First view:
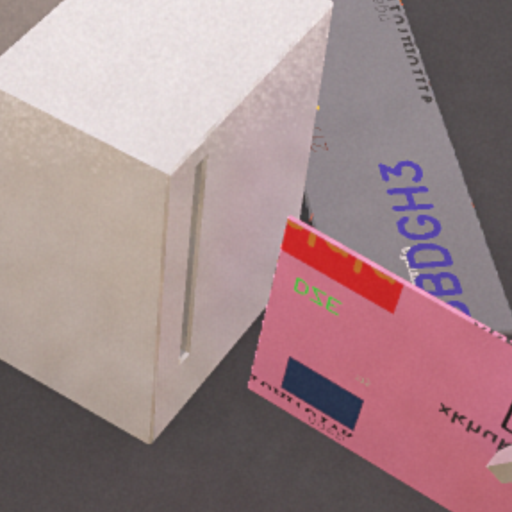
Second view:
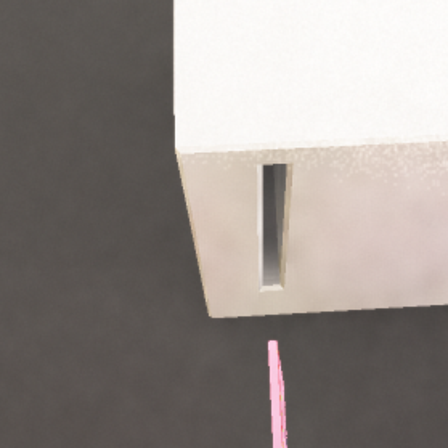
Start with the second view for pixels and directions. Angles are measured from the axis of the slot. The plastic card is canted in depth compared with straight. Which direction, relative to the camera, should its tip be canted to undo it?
Away from the camera
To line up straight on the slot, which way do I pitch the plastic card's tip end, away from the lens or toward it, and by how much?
Away from the lens, 4°
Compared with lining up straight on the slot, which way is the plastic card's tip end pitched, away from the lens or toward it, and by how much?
Toward the lens, 4°
